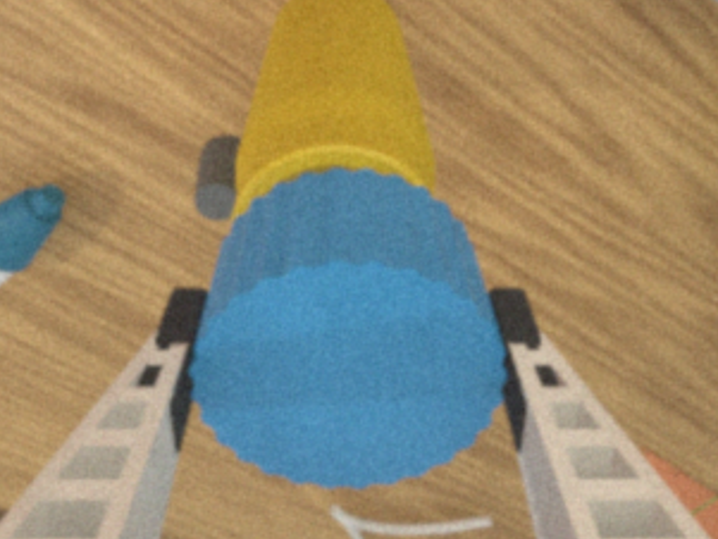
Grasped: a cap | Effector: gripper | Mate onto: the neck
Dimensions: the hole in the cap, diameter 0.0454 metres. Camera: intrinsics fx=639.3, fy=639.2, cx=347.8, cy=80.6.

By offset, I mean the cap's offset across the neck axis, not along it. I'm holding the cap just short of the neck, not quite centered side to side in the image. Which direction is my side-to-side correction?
Leftward.

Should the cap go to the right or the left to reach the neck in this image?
The left

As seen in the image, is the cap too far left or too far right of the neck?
Too far right
